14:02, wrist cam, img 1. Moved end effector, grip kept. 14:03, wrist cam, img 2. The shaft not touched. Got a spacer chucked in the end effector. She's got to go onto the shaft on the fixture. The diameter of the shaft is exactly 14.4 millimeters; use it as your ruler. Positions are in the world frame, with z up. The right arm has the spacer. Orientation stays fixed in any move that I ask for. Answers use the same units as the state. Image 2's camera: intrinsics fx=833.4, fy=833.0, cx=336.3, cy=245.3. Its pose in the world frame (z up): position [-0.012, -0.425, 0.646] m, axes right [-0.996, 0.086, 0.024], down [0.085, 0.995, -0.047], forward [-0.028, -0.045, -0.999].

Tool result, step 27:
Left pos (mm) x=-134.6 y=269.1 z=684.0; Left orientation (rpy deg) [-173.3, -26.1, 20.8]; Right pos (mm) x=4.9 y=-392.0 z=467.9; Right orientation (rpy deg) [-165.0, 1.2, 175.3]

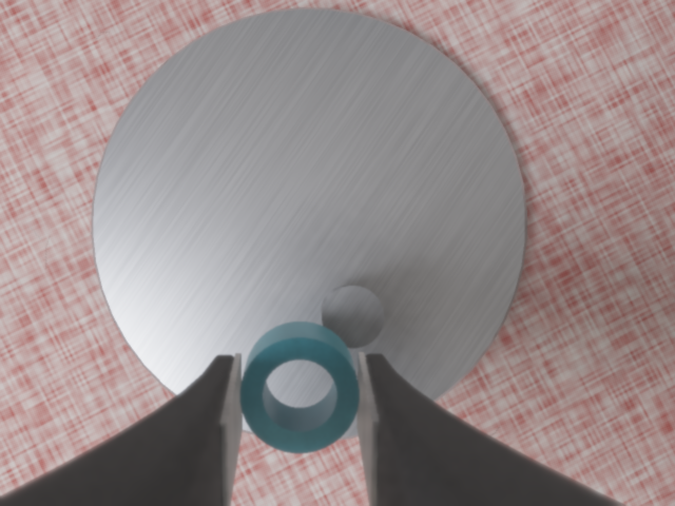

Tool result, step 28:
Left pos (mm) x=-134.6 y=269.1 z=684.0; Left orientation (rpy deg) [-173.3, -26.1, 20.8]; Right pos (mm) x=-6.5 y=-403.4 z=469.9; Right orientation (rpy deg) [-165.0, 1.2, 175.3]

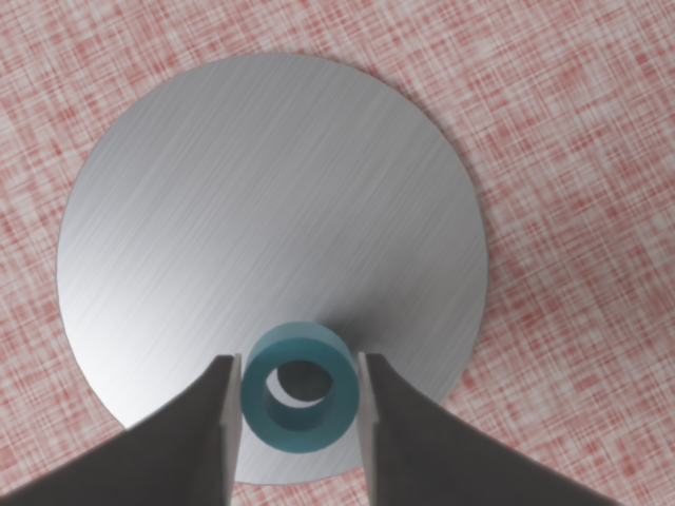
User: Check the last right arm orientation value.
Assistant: [-165.0, 1.2, 175.3]
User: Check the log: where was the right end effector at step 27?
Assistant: x=4.9 y=-392.0 z=467.9
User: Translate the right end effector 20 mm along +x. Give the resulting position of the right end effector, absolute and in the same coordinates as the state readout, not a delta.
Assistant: x=13.5 y=-403.4 z=469.9
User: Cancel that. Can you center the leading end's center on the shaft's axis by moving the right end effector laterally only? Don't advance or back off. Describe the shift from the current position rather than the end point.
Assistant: x=-1.7 y=0.1 z=0.0
